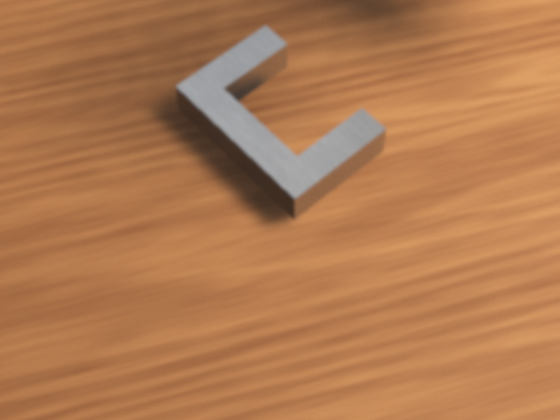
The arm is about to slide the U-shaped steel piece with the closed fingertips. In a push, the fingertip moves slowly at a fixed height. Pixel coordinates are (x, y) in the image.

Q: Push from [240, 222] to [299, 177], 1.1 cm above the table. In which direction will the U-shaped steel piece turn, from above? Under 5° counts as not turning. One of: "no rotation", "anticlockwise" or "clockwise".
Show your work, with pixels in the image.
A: In the image, it goes mostly right.
The center of mass is at [269, 125].
The push's line passes below the center of mass.
Pushing right, below the center of mass, turns it counterclockwise.
Answer: anticlockwise
